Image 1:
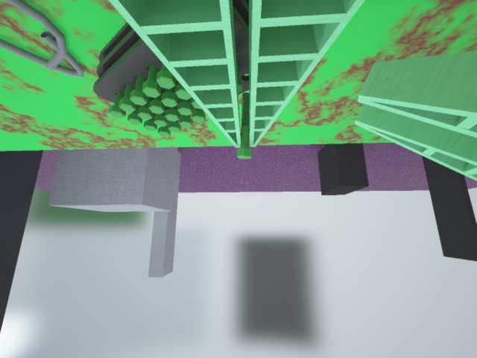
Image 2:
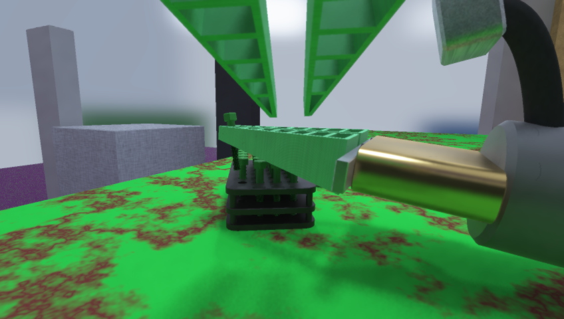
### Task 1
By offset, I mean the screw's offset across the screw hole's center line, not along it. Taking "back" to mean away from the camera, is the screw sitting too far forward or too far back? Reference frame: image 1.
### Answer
too far back

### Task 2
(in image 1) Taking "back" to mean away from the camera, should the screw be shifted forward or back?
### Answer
forward

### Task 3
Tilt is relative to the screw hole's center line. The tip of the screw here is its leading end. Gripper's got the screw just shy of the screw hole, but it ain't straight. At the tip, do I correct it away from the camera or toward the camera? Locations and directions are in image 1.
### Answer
Away

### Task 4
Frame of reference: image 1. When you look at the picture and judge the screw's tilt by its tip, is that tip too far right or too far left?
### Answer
The tip is too far right.

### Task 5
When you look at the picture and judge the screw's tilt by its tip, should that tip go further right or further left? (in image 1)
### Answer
The tip should go further left.
